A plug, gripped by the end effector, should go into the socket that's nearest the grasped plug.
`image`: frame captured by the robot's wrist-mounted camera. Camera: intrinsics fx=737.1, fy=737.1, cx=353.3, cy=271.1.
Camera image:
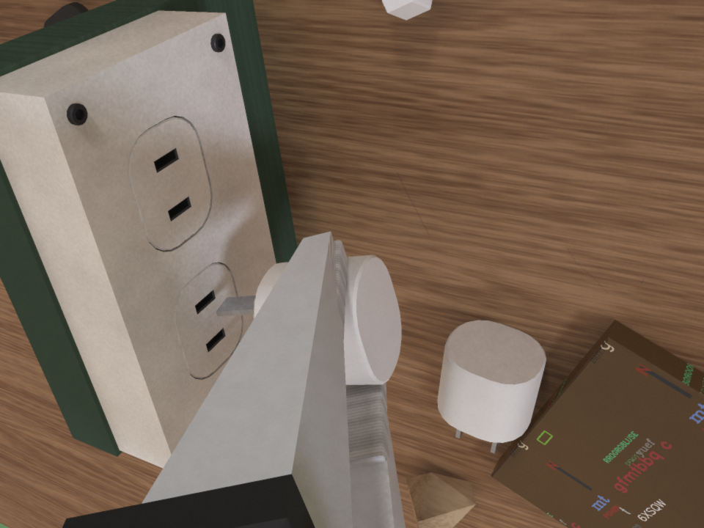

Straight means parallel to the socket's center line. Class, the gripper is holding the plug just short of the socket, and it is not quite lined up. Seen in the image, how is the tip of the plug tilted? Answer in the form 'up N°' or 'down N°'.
down 16°
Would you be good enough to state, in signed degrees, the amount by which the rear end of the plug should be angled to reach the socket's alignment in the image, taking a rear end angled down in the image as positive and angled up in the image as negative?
+16°
